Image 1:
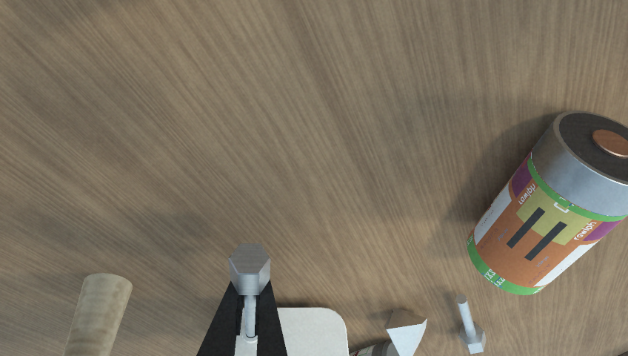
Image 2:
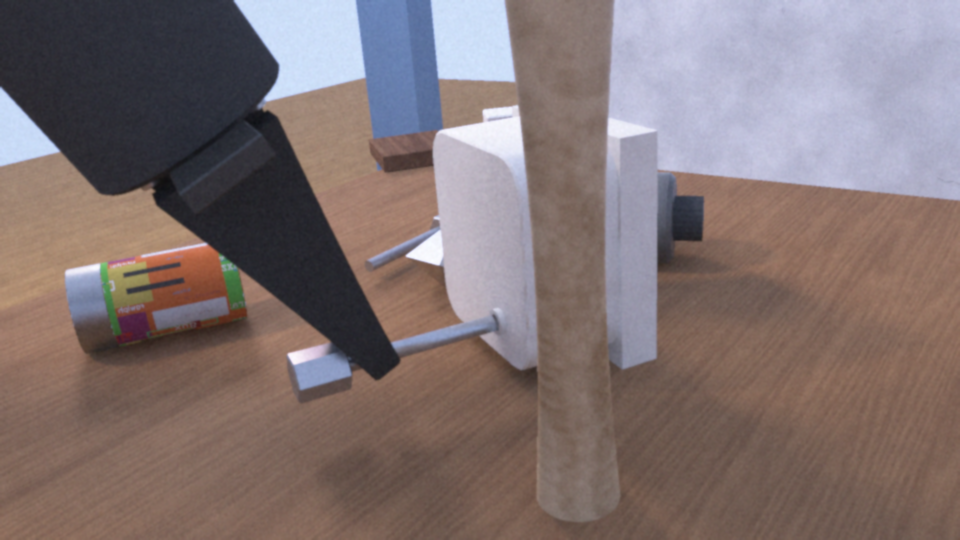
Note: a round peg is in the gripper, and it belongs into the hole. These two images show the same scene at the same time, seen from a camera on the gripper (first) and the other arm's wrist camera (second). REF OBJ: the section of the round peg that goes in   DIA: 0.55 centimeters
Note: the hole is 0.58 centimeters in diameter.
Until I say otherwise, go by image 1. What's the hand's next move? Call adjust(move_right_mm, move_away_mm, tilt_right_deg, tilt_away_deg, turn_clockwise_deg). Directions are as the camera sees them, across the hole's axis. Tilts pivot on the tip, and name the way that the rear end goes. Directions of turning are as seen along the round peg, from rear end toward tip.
adjust(0.0, 0.0, 0, 0, 0)
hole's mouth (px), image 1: (251, 332)
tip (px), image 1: (251, 331)
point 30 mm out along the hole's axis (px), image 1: (250, 304)
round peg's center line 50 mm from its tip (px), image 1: (250, 280)
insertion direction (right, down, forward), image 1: [-0.10, 0.68, 0.73]
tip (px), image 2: (492, 323)
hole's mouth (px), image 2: (495, 322)
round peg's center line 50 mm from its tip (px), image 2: (346, 364)
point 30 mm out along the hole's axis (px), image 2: (410, 346)
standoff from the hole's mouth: 1.2 mm
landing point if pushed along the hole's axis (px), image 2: (495, 322)
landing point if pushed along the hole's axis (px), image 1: (251, 332)

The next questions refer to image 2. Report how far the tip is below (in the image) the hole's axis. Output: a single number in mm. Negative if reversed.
0.0
